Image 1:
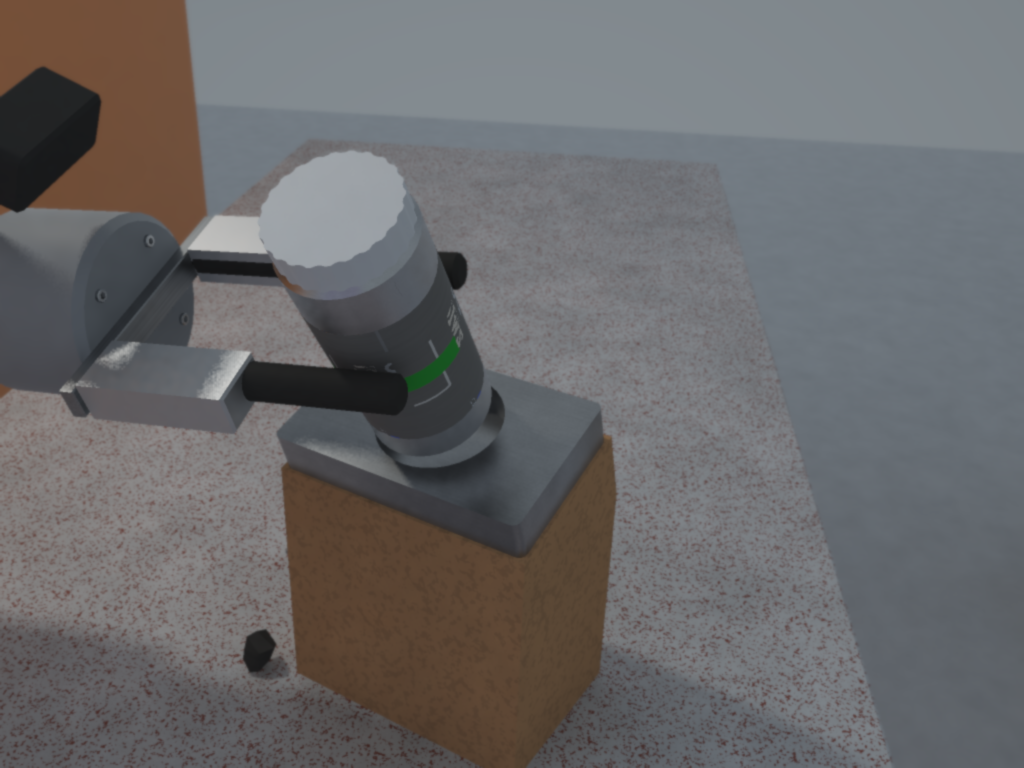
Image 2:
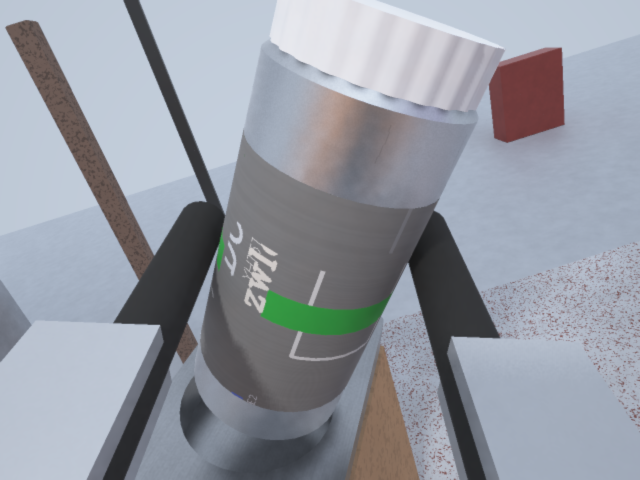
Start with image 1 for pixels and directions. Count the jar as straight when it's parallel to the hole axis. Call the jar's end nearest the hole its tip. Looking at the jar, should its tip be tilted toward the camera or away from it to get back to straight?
toward
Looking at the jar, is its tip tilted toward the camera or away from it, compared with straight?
away
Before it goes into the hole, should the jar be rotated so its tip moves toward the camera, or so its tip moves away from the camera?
It should be rotated so its tip moves toward the camera.
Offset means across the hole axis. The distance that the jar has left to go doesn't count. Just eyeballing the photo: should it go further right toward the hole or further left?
It should go further right.
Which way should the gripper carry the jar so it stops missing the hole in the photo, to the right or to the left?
It should carry it to the right.
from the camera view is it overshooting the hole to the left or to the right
to the left
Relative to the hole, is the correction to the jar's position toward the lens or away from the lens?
Away from the lens
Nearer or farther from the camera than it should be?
nearer
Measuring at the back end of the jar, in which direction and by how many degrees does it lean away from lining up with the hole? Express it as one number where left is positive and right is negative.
+8°
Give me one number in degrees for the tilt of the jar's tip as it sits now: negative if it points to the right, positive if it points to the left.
-8°
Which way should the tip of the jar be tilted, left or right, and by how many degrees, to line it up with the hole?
Left, 8 degrees
